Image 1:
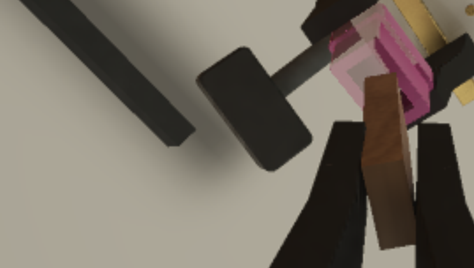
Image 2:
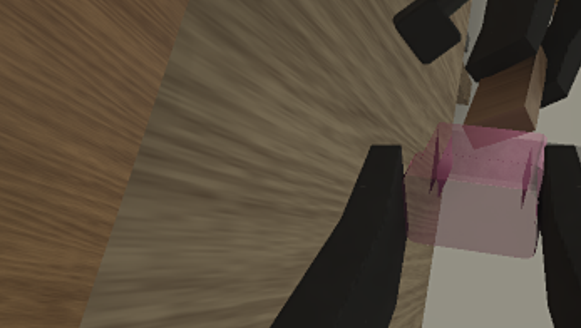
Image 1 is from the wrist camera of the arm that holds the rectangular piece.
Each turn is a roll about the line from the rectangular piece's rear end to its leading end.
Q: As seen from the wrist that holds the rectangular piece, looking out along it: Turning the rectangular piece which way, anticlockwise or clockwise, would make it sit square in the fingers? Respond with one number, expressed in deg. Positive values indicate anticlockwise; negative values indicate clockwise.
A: -11

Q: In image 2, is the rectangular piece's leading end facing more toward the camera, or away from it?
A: toward

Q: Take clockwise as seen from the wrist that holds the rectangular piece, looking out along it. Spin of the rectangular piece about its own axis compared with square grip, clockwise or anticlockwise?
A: anticlockwise
